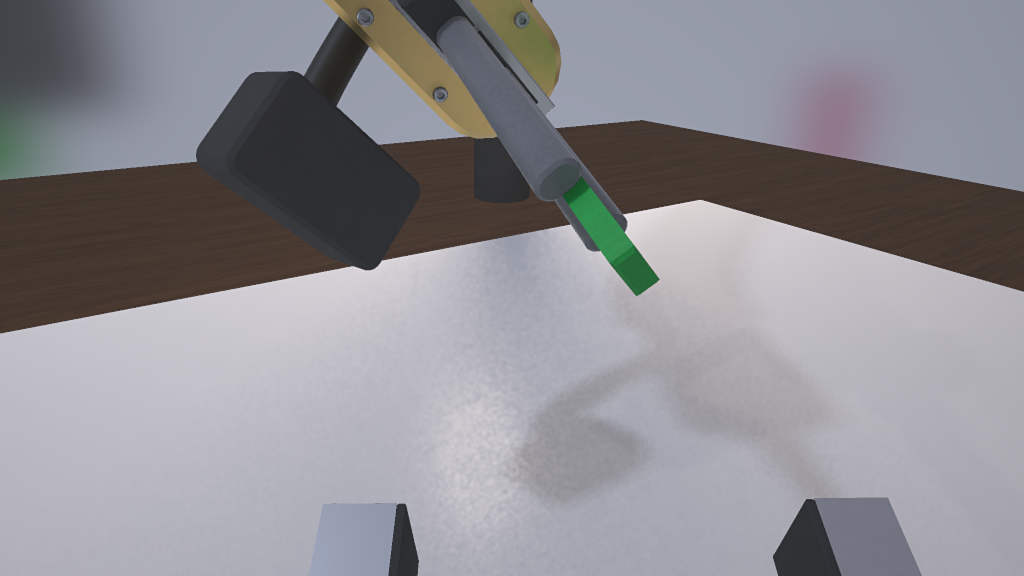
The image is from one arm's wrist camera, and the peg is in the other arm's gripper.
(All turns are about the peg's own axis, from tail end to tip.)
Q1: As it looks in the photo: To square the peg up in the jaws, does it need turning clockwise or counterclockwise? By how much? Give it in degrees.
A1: Counterclockwise, 3.0°
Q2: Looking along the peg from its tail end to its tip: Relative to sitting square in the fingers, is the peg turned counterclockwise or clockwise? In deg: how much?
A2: Counterclockwise, 3.0°
